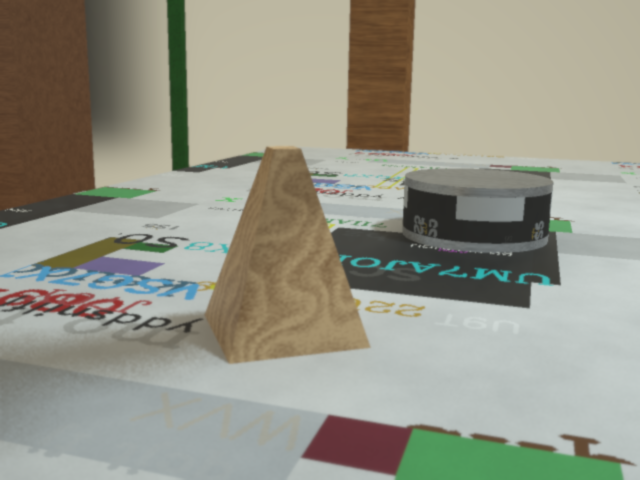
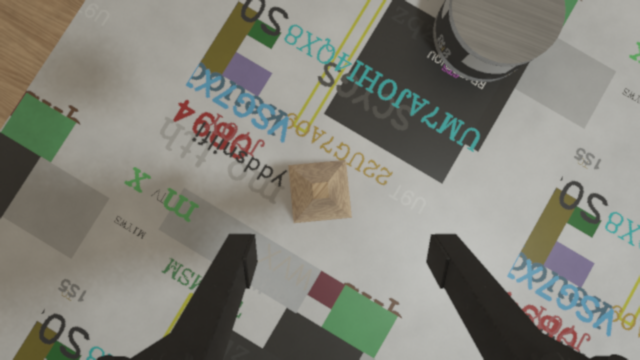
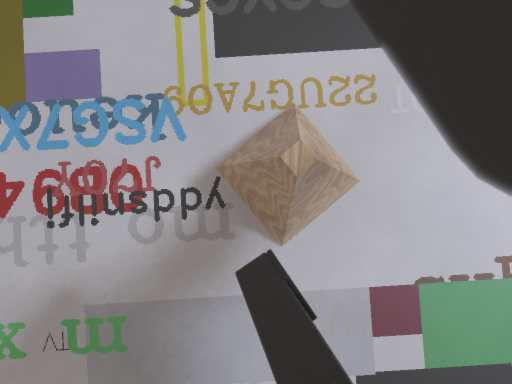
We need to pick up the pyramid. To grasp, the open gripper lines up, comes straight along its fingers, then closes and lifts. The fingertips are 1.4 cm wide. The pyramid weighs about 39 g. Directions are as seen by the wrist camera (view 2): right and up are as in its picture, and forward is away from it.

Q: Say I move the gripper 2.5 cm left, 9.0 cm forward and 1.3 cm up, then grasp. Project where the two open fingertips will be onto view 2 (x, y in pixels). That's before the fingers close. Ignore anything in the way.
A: (249, 200) and (346, 200)

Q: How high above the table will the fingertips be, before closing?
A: 3.5 cm

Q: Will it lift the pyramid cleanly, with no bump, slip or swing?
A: Yes

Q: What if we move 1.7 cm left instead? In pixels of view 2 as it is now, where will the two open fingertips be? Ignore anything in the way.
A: (216, 248) and (387, 248)

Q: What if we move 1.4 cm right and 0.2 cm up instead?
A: (291, 241) and (462, 242)
